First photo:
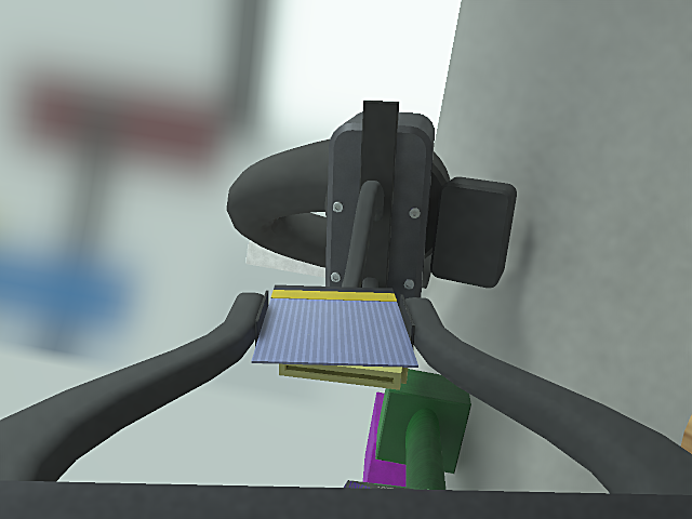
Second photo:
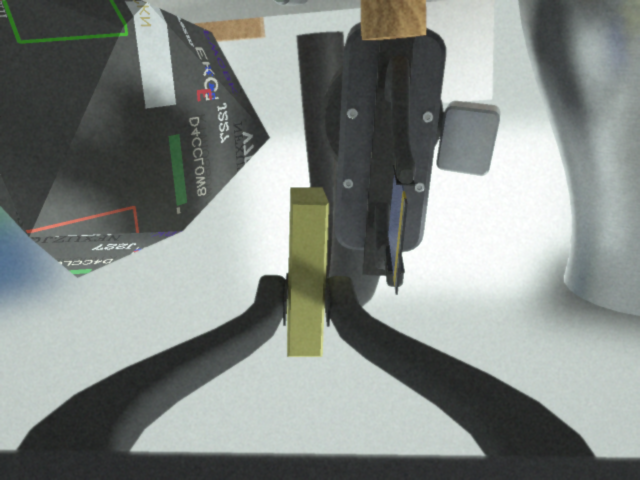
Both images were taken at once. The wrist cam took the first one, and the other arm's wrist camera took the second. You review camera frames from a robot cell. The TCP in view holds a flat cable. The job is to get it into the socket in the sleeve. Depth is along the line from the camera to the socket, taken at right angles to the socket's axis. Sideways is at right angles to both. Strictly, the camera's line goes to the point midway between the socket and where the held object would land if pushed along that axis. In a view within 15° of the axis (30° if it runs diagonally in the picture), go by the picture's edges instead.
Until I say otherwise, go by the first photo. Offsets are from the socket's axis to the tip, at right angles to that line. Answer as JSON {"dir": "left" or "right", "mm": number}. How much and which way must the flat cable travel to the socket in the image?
{"dir": "right", "mm": 9.1}

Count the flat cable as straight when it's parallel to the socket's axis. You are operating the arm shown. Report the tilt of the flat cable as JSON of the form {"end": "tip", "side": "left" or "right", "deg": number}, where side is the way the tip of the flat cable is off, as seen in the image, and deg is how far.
{"end": "tip", "side": "left", "deg": 8}

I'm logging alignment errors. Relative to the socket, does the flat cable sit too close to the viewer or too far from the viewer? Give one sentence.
It sits too close to the viewer.

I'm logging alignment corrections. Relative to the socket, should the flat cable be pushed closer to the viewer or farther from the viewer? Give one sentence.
It should be pushed farther from the viewer.

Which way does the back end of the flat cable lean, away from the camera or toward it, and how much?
Toward the camera, 10 degrees.

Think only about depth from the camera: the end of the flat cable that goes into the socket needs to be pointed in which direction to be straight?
Toward the camera
